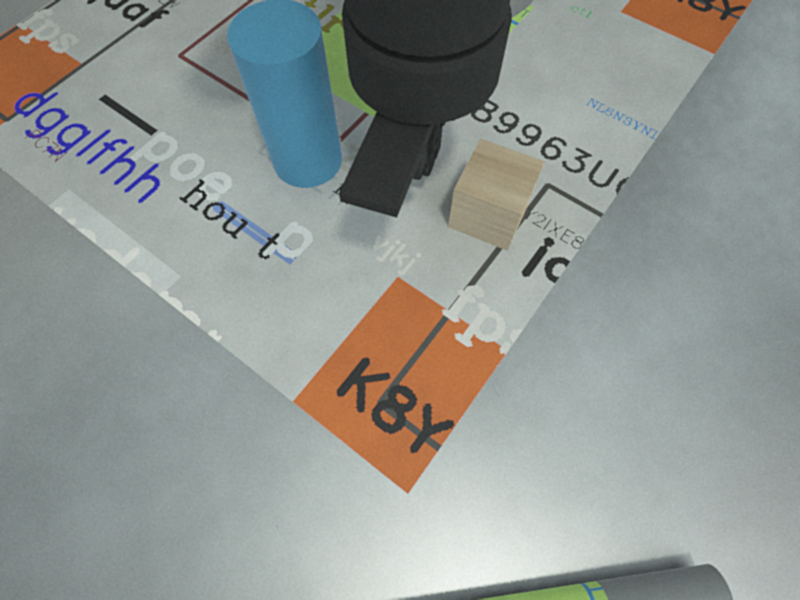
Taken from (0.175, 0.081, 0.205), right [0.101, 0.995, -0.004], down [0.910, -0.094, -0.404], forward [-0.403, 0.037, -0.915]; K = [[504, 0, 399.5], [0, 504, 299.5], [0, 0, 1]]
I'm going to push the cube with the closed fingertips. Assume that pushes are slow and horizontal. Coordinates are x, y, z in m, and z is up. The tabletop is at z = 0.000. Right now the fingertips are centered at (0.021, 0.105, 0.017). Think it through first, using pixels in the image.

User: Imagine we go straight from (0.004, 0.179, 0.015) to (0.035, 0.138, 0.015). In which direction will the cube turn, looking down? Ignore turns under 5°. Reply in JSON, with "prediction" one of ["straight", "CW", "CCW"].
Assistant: Center of mass: (494, 195)
Path: (567, 120) to (495, 178)
Looking along the push, its line passes 0.006 m right of the center of mass.
Pushing on the right turns it counterclockwise.
Answer: {"prediction": "CCW"}
